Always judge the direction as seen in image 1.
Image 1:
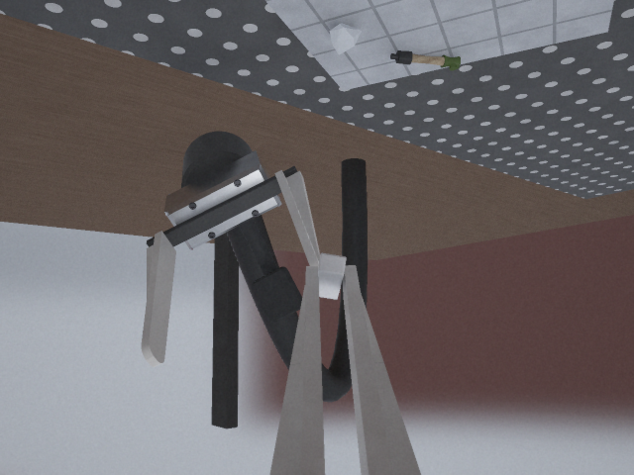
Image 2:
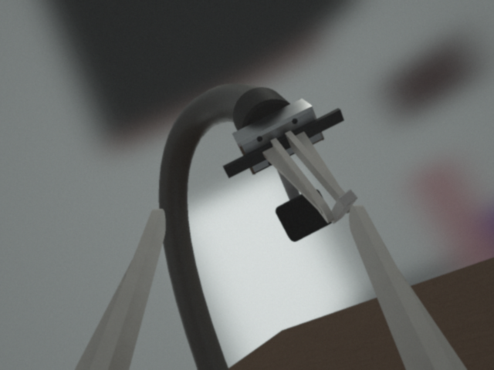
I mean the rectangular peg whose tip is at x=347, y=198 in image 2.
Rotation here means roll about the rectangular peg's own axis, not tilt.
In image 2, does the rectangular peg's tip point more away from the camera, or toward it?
Toward
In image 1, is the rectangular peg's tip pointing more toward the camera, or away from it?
Away
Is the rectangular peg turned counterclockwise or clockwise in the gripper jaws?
Clockwise
